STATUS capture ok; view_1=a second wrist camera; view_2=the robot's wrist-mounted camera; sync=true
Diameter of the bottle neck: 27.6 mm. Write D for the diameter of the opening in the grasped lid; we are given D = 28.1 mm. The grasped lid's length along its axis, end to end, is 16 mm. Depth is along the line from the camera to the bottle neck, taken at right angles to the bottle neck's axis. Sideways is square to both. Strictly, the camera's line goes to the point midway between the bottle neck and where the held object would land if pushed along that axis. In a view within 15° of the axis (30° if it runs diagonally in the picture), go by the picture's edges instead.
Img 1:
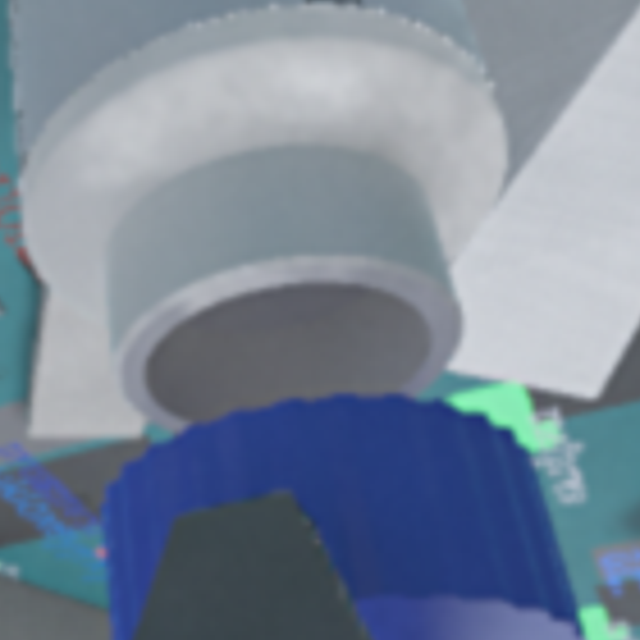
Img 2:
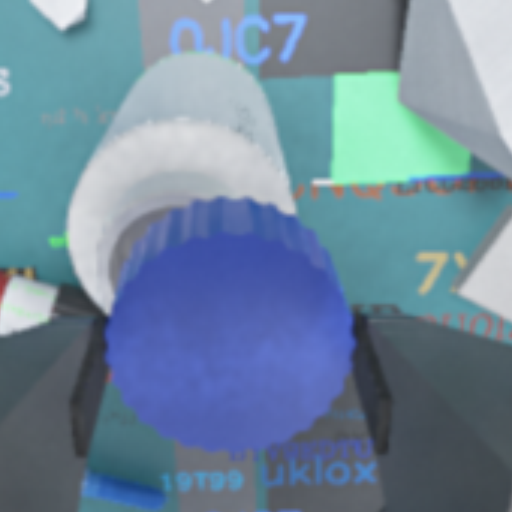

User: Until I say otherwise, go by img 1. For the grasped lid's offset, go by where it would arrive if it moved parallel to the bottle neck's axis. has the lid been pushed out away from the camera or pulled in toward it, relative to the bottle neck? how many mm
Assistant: pushed out away from the camera, 8 mm
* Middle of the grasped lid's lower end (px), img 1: (307, 498)
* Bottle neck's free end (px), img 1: (283, 364)
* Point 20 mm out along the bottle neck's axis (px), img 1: (327, 592)
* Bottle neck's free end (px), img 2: (178, 274)
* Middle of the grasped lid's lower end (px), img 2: (228, 303)
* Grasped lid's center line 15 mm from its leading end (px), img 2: (229, 348)
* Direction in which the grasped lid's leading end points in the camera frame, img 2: [0.01, -0.48, 0.88]
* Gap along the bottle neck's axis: 8 mm
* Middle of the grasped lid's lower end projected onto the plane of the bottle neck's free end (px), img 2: (228, 282)
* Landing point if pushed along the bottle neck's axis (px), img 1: (291, 413)
